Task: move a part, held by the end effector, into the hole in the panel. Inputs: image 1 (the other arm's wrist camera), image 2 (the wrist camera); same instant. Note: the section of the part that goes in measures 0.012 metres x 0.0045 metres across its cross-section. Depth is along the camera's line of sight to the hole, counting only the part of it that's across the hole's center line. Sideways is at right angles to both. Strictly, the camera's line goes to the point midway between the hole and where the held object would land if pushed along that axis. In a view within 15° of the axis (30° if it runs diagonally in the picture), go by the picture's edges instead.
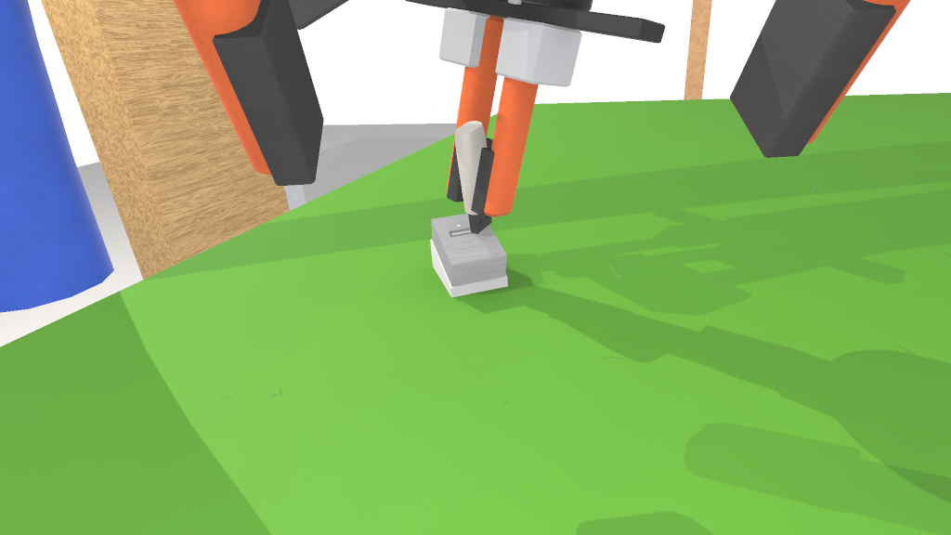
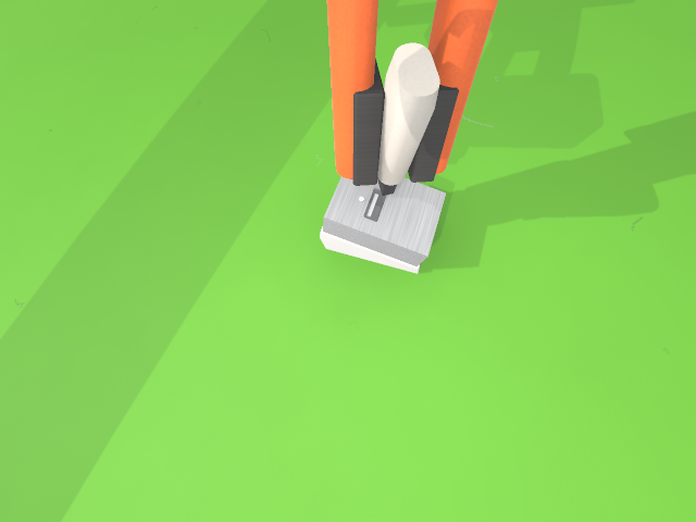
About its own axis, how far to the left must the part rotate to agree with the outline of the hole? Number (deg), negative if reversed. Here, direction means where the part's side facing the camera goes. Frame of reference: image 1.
33
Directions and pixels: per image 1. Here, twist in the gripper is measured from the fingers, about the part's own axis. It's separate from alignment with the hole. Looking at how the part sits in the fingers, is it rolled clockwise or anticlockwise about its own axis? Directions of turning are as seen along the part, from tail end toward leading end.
anticlockwise
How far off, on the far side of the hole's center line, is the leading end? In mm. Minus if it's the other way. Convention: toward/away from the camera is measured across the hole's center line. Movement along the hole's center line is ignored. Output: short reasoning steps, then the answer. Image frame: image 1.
Image 1: leading end at [481, 227], hole at [461, 232]
Image 2: leading end at [383, 180], hole at [375, 204]
Let g be the gap along the axis, d the offset away from image 1's camera, and s the offset to the right in image 1
s ≈ 9.7 mm
In image 1 it looks 2.5 mm out along the axis: 0.81 g + 0.58 d - 0.01 s = 2.5
In image 2 it looks -0.5 mm across the axis (right is positive): -0.96 d + 0.29 s = -0.5
Solving: g = 0.7 mm, d = 3.5 mm
Answer: 3.5
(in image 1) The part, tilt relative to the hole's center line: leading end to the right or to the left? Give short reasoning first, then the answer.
Leading end at [481, 227]
50 mm back along its center line: [469, 134]
If it were straight, that would be at [484, 133]
The difference has a component of 14.5 px to the left
At about 2.28 px/mm, that's 14.5 / 2.28 = 6.4 mm
Its tail end leans asin(6.4 / 50) = 7° that way, so its leading end points to the right
Answer: right
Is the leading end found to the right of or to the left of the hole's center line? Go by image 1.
right
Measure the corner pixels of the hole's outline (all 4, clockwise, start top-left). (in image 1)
[448, 231], [472, 227], [475, 233], [450, 237]
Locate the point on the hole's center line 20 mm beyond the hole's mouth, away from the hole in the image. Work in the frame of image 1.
[461, 197]
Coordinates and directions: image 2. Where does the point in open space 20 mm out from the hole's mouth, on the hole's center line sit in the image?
[387, 174]
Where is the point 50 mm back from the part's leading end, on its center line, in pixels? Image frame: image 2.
[413, 80]
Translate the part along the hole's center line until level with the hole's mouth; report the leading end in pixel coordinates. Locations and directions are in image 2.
[383, 181]
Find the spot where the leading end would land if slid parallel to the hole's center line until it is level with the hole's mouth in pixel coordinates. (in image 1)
[481, 228]
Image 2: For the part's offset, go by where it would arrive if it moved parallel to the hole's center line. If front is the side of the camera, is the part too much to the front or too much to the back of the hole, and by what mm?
Too much to the back, 10.3 mm.
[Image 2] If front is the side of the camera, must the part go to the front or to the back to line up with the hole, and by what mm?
To the front, 10.3 mm.
